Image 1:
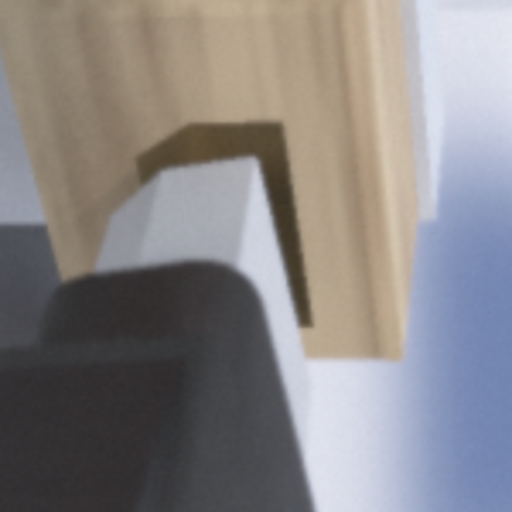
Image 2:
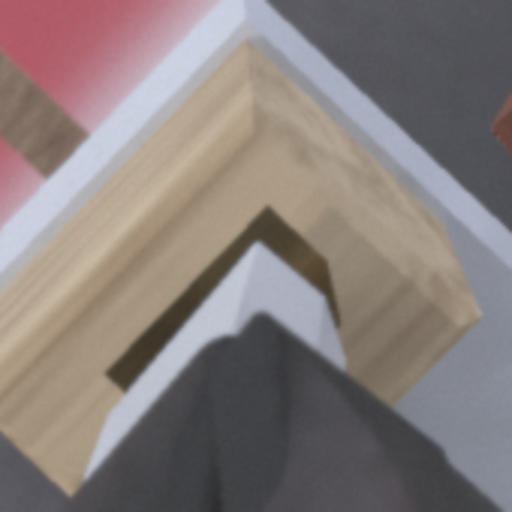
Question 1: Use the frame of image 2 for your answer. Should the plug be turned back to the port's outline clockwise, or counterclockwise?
clockwise

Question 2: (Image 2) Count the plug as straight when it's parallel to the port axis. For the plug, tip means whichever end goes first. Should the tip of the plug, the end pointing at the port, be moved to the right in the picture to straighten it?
No

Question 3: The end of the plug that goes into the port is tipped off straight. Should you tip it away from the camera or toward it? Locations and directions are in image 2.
away
